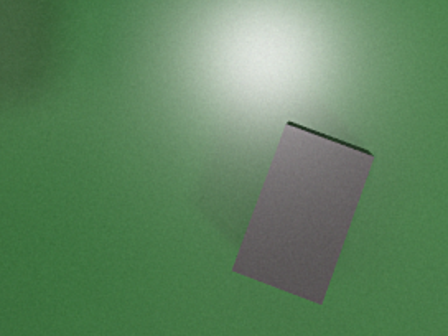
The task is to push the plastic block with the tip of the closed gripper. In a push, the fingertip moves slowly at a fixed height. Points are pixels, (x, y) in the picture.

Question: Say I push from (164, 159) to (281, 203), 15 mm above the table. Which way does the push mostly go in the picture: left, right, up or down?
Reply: right

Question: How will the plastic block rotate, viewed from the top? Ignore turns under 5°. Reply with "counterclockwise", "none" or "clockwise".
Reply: none
